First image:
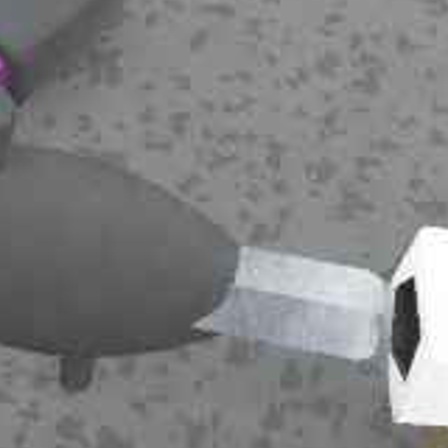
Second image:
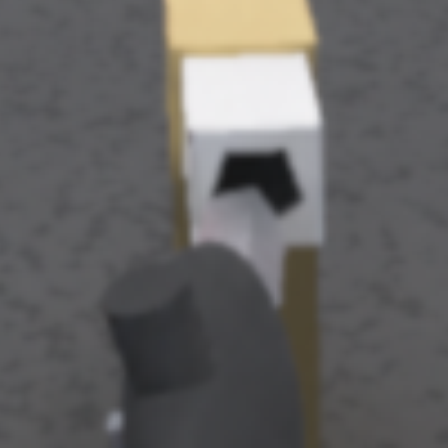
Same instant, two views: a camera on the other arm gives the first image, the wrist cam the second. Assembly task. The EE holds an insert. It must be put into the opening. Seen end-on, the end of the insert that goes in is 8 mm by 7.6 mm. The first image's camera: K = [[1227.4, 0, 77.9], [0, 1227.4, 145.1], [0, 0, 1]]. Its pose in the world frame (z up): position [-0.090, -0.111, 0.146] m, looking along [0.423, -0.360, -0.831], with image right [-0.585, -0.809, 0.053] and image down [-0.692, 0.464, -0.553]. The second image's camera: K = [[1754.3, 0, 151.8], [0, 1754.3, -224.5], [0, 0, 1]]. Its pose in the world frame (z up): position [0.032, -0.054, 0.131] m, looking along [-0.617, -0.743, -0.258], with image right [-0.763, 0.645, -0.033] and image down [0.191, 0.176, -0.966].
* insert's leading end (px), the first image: (377, 319)
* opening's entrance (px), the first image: (405, 326)
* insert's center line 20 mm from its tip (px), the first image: (156, 276)
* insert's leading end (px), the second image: (241, 218)
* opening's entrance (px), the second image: (256, 188)
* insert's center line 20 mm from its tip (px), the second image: (225, 338)
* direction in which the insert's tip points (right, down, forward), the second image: [0.12, -0.27, 0.96]
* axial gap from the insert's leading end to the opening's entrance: 1.8 mm
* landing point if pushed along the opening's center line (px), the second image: (240, 209)
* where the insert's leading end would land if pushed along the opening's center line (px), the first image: (397, 321)
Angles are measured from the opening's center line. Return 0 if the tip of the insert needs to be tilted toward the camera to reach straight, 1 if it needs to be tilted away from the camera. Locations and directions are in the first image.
1
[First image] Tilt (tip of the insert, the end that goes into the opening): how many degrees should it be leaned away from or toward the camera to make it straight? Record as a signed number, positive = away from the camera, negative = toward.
4°
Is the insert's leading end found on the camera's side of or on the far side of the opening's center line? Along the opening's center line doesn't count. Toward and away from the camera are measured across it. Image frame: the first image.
far side
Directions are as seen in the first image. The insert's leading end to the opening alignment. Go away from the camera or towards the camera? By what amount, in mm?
2.6 mm towards
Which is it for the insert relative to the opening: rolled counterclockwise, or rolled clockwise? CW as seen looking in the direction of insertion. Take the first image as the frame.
counterclockwise
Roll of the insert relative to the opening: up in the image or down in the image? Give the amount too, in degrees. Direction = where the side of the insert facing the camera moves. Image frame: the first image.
15° up
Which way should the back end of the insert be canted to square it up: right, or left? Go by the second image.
It should be canted right.
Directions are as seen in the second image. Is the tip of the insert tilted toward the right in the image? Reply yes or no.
yes
